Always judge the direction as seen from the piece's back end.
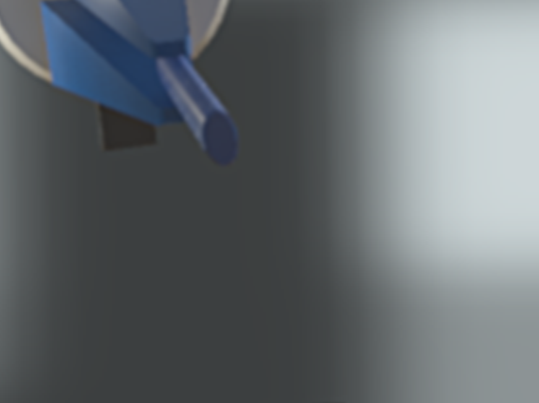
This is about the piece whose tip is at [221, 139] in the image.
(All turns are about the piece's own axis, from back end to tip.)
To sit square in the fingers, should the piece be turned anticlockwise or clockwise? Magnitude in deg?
anticlockwise, 7°
